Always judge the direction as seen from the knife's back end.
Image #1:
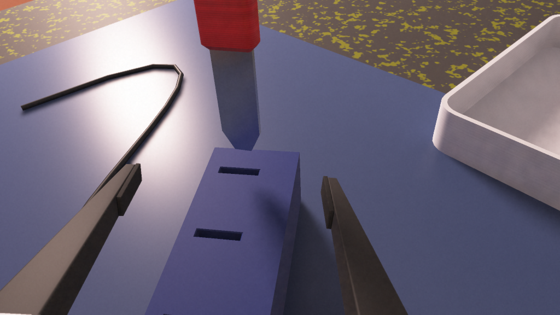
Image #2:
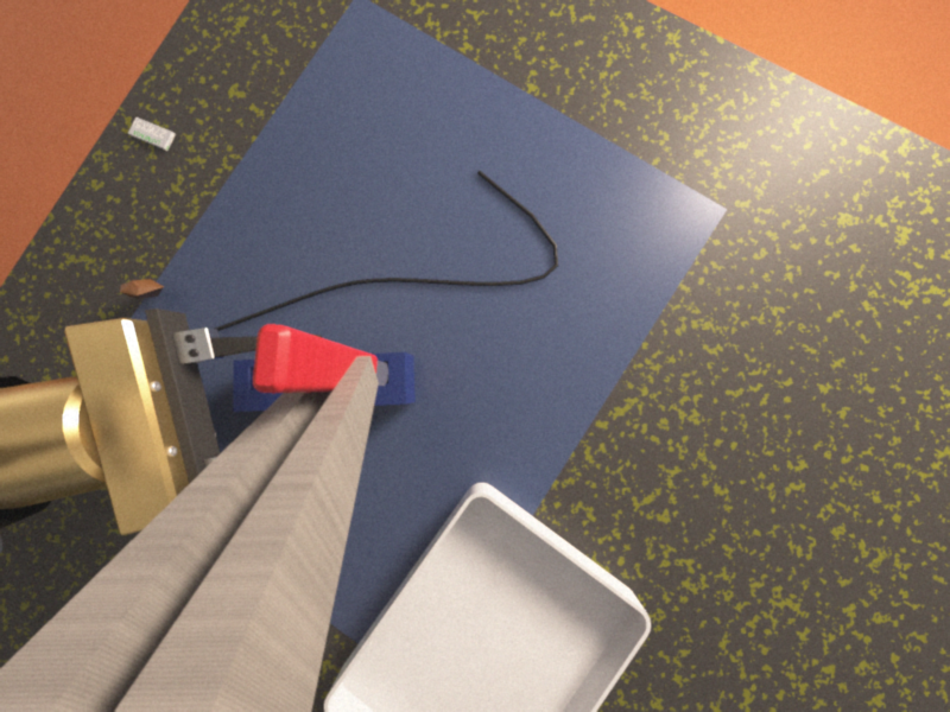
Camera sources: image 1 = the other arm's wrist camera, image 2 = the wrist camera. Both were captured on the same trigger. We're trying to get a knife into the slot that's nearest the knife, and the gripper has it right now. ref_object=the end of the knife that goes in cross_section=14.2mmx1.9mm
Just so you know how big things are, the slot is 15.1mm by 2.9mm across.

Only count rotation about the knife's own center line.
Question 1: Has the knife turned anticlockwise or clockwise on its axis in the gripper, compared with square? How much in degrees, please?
clockwise, 6°
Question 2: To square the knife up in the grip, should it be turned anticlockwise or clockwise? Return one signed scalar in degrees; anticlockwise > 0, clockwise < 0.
6
